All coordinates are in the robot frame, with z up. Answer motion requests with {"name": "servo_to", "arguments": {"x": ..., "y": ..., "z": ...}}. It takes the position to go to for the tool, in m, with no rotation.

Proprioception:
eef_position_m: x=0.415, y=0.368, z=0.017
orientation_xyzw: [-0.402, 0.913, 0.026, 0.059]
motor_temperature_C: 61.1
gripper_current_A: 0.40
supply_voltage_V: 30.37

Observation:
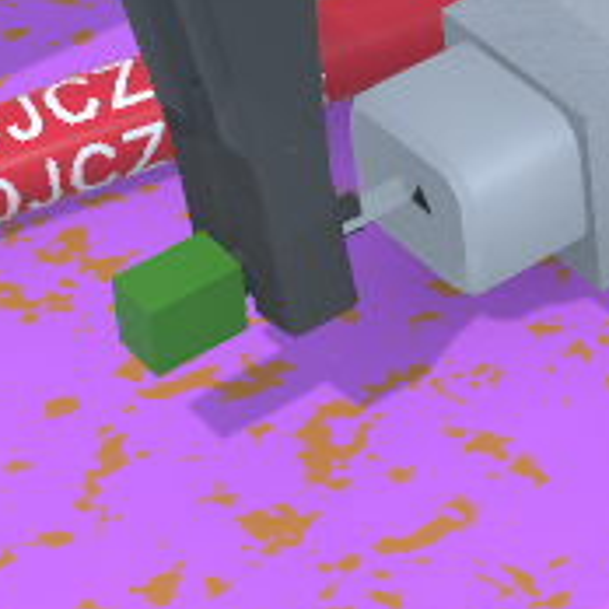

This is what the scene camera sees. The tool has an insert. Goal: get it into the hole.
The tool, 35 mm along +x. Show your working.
Now at x=0.415, y=0.368, z=0.017
Move by x=0.035, y=0.000, z=0.000
x: 0.415 + 0.035 = 0.450
y: 0.368 + 0.000 = 0.368
z: 0.017 + 0.000 = 0.017
Answer: {"name": "servo_to", "arguments": {"x": 0.450, "y": 0.368, "z": 0.017}}
